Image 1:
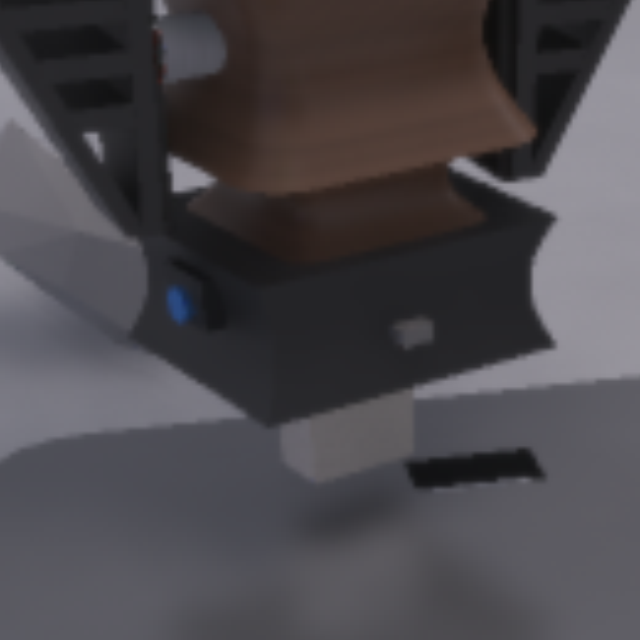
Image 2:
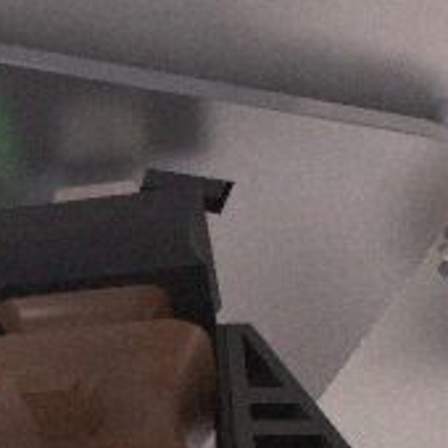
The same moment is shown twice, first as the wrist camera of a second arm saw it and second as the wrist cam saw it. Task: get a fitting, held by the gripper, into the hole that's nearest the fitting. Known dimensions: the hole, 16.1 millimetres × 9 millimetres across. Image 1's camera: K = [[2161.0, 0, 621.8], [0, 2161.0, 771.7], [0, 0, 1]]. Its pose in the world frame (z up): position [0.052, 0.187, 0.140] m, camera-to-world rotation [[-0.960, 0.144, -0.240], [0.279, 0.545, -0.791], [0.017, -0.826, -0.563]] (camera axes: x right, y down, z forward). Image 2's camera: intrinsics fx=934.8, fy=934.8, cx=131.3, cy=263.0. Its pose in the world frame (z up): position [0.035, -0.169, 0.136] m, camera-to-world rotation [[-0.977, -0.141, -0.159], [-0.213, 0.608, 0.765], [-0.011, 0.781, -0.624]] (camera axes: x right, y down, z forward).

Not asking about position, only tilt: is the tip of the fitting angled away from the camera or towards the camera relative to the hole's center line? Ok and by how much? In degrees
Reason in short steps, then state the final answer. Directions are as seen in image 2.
If it were straight, the fitting would be seen about 47° from end-on
It's seen about 47° from end-on
Its rear end leans 47 - 47 = 0°
Answer: 0°

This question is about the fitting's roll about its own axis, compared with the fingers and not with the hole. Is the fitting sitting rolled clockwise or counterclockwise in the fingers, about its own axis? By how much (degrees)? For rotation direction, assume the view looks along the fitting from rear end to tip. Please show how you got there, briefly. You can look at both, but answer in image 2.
Across its tip, its midline runs from (61, 202) to (136, 193)
Square in the fingers, that would run from (60, 197) to (136, 197)
So it's rolled about 10° counterclockwise
Answer: 10° counterclockwise

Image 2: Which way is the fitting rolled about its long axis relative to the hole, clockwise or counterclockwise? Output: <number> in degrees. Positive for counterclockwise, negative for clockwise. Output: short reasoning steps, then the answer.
Across its tip, its midline runs from (61, 202) to (136, 193)
Matched to the hole, that would run from (61, 192) to (135, 203)
So it's rolled about 22° counterclockwise
Answer: +22

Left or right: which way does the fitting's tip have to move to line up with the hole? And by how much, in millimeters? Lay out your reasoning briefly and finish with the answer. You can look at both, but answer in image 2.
Tip at (98, 197), hole at (184, 191)
Gap along the axis ≈ 3.8 mm
Pushed straight in, it lands at (99, 182)
Its miss has a component of 85.6 px left
Scale that way ≈ 5.54 px/mm
Offset = 85.6 / 5.54 = 15.5 mm
Answer: 15.5 mm right

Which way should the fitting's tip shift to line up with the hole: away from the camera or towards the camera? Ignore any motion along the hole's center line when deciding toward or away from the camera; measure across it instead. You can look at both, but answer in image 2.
Away

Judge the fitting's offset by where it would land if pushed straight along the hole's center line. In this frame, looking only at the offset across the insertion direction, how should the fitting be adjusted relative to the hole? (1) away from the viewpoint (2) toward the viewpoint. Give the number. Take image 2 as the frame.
1
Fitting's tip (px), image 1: (349, 459)
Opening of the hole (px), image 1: (474, 470)
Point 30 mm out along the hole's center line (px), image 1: (469, 235)
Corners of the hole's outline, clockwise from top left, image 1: (403, 461), (529, 447), (547, 479), (417, 494)
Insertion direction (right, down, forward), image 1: [-0.02, 0.83, 0.56]
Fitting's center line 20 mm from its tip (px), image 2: (95, 287)
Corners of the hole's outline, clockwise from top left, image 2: (147, 167), (234, 181), (220, 214), (136, 201)
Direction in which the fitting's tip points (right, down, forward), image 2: [0.00, -0.77, 0.63]
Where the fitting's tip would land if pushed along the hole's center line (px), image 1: (350, 488)
